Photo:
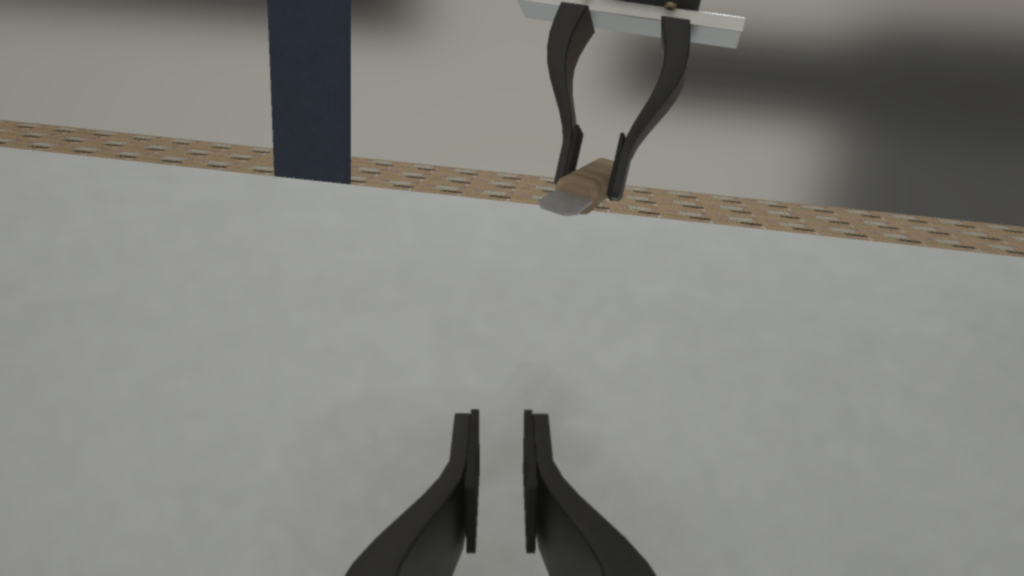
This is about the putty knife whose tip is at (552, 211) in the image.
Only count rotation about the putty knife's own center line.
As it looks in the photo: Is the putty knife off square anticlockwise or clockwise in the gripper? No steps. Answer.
Clockwise
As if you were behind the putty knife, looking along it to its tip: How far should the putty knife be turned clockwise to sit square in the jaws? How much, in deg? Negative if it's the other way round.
+5.7
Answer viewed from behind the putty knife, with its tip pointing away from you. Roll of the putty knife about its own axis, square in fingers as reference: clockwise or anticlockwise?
Anticlockwise
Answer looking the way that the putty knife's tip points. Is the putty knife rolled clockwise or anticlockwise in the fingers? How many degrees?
Anticlockwise, 5.7°
